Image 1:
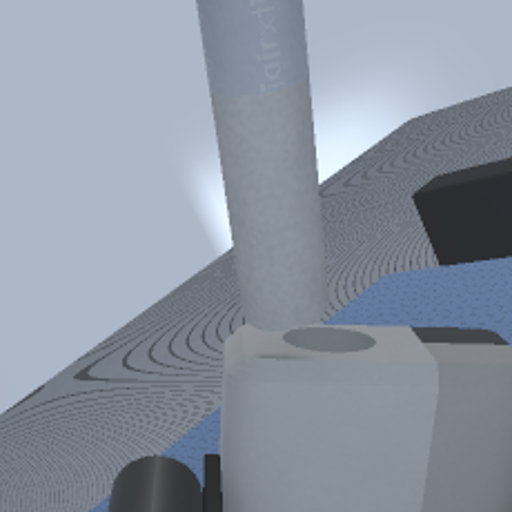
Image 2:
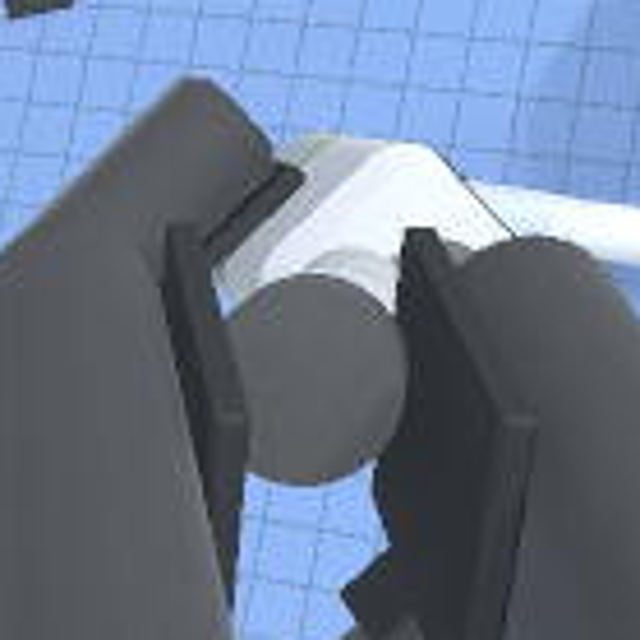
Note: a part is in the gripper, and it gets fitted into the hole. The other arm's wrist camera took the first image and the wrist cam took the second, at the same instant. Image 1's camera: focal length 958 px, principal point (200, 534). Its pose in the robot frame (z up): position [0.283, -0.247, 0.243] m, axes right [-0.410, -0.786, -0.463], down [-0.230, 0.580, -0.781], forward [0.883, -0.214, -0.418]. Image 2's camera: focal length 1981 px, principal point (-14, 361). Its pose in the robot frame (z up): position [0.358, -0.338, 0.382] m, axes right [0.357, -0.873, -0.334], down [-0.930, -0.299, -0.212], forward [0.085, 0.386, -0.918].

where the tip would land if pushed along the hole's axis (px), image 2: (340, 301)

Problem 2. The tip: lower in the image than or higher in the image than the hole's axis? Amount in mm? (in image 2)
higher, 0.4 mm
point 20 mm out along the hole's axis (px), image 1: (343, 177)
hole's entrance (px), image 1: (329, 339)
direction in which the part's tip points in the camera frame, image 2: [0.24, -0.12, 0.96]

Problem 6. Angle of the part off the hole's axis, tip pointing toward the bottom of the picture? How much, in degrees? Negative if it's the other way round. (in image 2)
1
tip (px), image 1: (286, 313)
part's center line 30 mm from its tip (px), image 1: (255, 47)
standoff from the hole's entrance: 4.7 mm
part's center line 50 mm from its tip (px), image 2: (306, 377)
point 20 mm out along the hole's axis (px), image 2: (495, 332)
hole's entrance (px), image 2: (435, 305)
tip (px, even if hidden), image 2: (350, 306)
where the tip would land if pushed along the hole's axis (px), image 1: (284, 351)

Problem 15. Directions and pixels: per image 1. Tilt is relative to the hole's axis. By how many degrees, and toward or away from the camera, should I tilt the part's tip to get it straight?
11 degrees, toward the camera.

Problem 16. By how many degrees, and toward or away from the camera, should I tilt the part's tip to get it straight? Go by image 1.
11 degrees, toward the camera.
